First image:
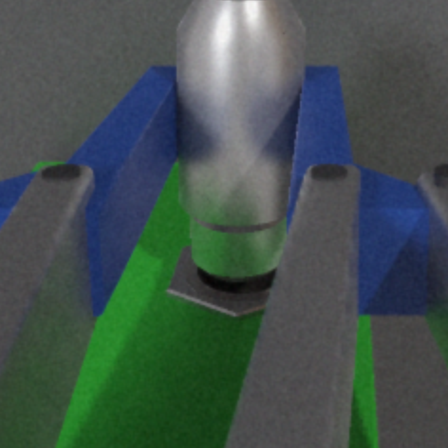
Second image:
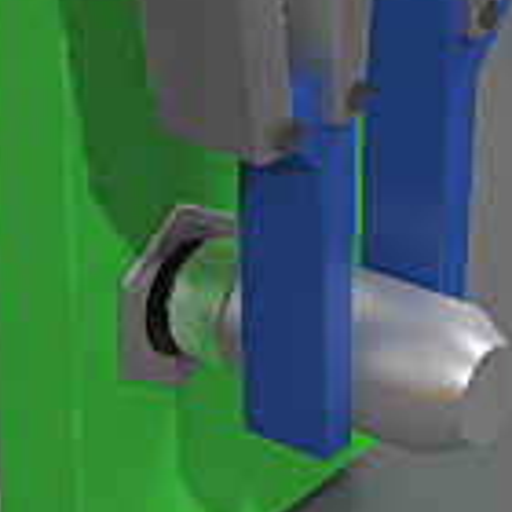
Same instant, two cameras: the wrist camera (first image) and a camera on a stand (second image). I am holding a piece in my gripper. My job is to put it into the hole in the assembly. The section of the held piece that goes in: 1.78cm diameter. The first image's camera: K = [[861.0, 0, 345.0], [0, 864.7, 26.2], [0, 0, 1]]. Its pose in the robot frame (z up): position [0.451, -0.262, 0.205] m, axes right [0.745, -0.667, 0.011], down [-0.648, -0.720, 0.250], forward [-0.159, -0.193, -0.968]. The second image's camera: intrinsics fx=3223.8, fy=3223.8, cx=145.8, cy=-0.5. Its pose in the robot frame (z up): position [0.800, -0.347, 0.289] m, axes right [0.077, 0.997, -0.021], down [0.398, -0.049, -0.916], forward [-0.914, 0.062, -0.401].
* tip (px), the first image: (239, 263)
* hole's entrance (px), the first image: (245, 267)
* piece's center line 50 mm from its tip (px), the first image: (241, 6)
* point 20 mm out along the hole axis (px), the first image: (243, 169)
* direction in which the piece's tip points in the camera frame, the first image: [-0.04, 0.96, 0.28]
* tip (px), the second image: (193, 291)
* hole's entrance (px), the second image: (182, 297)
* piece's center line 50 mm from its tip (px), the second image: (473, 389)
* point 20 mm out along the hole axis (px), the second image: (291, 336)
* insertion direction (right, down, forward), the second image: [-0.78, -0.23, 0.58]
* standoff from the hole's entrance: 1 mm
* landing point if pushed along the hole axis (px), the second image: (186, 288)
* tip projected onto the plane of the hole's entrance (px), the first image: (239, 270)
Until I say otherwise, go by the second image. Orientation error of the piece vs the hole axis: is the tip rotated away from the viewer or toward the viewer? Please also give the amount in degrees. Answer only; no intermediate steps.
away, 2°
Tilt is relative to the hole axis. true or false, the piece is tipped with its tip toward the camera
false
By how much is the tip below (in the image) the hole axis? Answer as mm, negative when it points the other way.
-1
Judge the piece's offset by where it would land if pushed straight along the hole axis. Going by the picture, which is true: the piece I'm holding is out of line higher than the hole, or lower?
higher
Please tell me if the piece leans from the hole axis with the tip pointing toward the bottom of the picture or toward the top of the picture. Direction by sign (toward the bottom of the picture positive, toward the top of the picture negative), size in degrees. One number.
0
